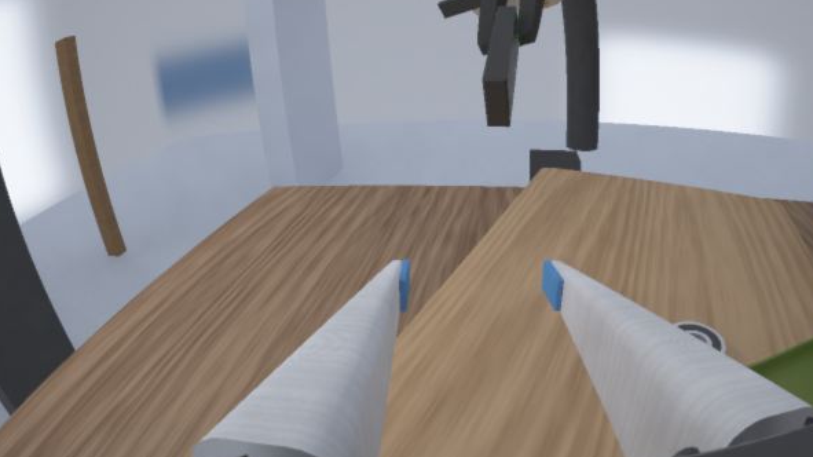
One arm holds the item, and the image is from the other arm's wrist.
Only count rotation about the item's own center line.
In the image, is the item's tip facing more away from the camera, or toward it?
toward
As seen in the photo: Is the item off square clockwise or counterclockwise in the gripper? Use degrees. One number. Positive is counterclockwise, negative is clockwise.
-16.3
